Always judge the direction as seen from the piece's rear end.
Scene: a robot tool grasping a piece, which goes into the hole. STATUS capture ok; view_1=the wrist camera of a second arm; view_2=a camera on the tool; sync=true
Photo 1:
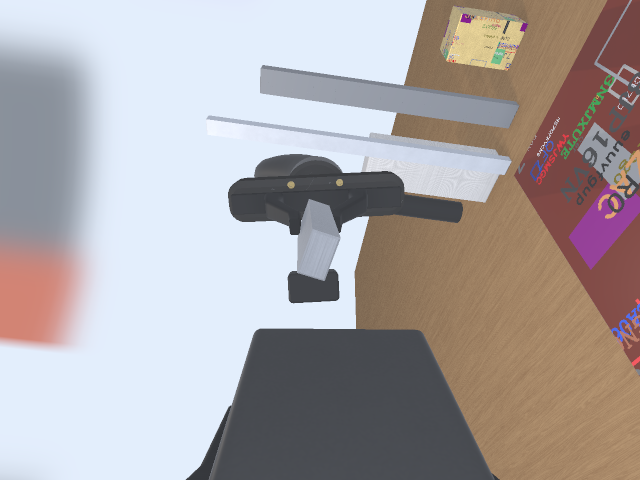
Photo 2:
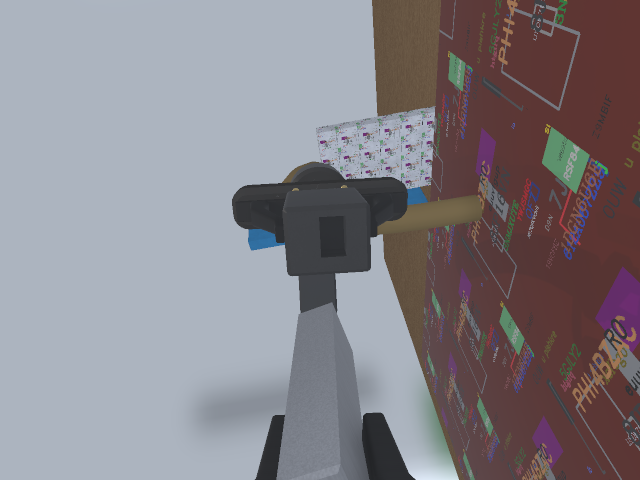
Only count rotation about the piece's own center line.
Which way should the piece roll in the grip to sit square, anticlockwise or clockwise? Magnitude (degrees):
22° clockwise
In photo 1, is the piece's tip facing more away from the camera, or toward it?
Toward
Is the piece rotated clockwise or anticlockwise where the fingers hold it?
Anticlockwise
